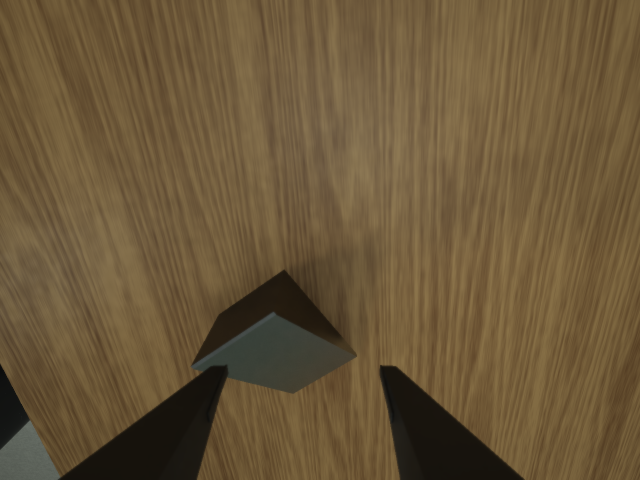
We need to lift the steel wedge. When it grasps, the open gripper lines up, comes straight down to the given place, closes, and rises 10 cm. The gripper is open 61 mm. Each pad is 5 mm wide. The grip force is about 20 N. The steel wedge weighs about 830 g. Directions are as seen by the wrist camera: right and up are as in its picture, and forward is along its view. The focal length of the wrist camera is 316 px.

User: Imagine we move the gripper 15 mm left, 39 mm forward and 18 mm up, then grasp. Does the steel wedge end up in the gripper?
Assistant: No.

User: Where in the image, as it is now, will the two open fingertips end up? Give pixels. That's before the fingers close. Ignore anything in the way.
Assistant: [221, 305] and [337, 305]
